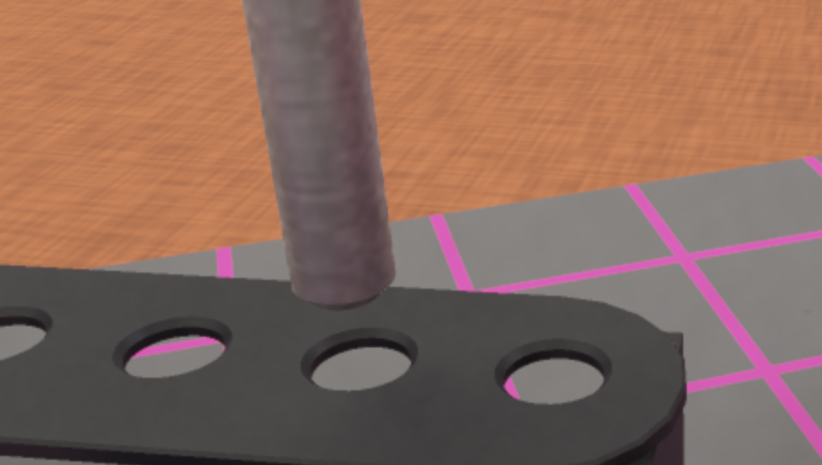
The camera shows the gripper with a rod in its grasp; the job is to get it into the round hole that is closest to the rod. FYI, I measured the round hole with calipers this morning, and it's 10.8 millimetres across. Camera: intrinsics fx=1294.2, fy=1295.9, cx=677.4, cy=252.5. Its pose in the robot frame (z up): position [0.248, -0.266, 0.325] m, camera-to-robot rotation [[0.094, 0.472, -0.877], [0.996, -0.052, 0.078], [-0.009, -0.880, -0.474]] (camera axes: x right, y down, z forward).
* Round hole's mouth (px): (359, 357)
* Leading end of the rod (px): (346, 293)
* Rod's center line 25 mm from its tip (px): (310, 57)
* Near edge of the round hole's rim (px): (364, 384)
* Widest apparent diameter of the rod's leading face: 69 px
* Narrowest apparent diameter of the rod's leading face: 32 px
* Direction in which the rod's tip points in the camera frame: [0.01, 0.88, 0.47]
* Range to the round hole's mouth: 14.4 cm
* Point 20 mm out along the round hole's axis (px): (335, 190)
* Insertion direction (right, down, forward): [0.01, 0.88, 0.47]
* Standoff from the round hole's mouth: 10.6 mm
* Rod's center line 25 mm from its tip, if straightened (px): (310, 57)
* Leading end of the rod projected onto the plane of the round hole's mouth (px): (359, 381)
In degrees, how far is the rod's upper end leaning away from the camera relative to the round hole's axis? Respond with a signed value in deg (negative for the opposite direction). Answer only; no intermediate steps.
0
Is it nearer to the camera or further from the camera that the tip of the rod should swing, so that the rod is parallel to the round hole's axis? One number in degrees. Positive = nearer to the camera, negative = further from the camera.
0
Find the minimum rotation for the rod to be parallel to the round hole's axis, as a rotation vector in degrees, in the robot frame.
[0, 0, 0]
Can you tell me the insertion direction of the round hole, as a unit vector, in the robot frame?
[0.00, 0.00, -1.00]
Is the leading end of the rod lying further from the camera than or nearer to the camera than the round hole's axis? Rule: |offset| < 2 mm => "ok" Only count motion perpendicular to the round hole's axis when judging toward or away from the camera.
Nearer
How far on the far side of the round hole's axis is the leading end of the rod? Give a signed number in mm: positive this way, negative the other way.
-4.6
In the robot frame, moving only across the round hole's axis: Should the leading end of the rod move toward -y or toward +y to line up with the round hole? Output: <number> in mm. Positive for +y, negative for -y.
-0.5
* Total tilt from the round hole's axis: 0°
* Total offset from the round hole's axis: 4.6 mm
